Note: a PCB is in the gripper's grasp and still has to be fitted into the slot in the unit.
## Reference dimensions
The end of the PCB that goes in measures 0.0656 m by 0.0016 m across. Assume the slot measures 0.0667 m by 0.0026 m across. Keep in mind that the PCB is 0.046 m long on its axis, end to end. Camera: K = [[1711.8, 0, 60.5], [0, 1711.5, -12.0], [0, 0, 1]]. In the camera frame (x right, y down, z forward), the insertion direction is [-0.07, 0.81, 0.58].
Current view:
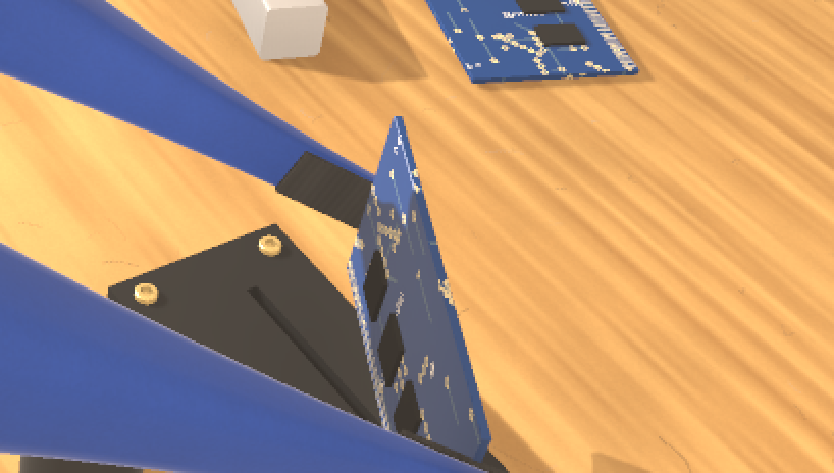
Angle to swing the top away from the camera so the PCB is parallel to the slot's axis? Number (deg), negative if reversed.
+8
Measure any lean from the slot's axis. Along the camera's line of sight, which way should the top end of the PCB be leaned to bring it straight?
Away from the camera
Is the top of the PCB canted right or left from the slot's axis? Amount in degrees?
3 degrees right
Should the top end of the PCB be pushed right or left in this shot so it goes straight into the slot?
Left.
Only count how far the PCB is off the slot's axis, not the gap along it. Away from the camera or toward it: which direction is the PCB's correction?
Away from the camera.
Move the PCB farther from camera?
Yes
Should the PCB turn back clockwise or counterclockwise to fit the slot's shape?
counterclockwise
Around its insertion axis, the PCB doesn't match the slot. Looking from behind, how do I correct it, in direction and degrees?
Counter-clockwise by 26°
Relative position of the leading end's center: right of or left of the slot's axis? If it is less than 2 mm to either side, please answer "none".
Right
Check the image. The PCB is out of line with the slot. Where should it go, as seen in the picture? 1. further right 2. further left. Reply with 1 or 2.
2
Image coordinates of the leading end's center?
(383, 413)
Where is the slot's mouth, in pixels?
(353, 401)
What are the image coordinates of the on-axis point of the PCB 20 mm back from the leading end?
(406, 352)
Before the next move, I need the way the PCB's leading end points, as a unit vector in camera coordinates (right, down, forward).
[-0.07, 0.71, 0.70]
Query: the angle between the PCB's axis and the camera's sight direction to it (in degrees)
35
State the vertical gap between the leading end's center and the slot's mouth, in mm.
5.0
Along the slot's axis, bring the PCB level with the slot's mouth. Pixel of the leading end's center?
(378, 430)
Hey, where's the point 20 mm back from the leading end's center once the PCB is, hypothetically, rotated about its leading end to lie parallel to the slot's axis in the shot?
(403, 338)
